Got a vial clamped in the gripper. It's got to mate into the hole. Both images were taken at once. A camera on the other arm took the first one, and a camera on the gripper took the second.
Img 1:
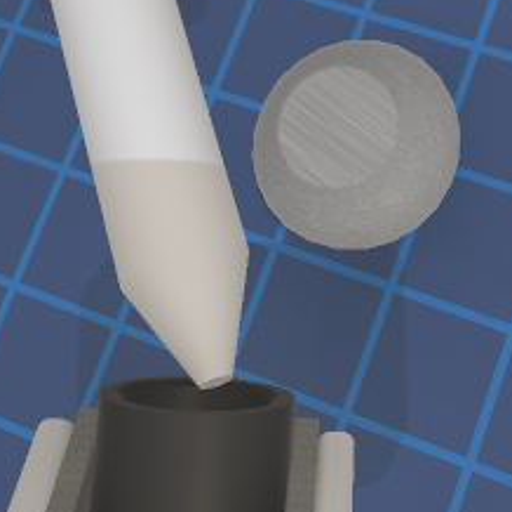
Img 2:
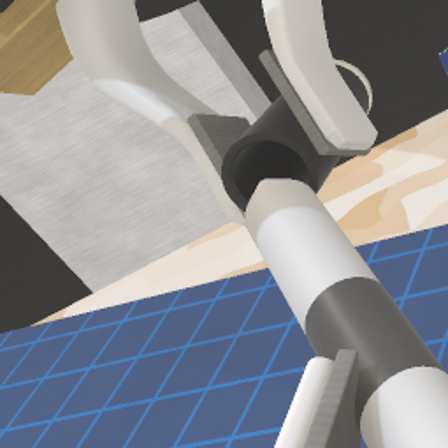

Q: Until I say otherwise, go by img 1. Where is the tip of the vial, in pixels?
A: [215, 382]
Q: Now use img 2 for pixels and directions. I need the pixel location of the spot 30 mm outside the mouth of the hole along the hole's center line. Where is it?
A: [207, 257]
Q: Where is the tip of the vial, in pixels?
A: [266, 186]
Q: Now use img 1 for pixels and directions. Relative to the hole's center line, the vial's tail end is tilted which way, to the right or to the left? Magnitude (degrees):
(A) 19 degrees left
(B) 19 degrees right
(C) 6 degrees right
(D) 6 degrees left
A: A
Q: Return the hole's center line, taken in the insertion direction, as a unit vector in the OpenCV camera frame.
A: [-0.06, 0.99, -0.09]
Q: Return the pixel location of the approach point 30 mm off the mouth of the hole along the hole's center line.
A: [224, 58]
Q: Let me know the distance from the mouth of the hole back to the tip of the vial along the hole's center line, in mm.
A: 0.9 mm
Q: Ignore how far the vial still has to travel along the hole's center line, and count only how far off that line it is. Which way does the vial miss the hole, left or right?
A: right
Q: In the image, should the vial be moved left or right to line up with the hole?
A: Left
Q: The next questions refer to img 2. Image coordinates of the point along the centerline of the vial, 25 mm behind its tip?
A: [305, 248]
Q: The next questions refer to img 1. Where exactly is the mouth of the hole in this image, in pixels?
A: [198, 393]
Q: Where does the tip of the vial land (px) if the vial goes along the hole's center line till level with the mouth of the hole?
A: [215, 392]
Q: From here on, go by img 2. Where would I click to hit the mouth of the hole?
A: [270, 177]
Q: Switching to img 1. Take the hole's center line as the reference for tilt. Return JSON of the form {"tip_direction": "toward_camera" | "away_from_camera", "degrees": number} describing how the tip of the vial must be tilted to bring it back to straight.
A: {"tip_direction": "away_from_camera", "degrees": 25}
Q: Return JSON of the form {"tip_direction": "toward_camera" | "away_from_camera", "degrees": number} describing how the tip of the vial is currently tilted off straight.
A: {"tip_direction": "toward_camera", "degrees": 25}
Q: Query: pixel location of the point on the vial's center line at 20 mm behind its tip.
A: [162, 183]
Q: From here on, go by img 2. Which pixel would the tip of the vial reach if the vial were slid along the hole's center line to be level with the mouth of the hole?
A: [267, 184]
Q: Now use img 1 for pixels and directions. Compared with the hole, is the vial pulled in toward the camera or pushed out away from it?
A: Pushed out
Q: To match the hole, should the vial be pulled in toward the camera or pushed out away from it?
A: Pulled in
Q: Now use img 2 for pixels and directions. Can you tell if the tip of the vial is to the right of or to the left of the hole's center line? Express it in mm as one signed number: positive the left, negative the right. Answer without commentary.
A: +0.6
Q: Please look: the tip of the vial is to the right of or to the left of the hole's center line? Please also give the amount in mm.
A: left, 0.6 mm
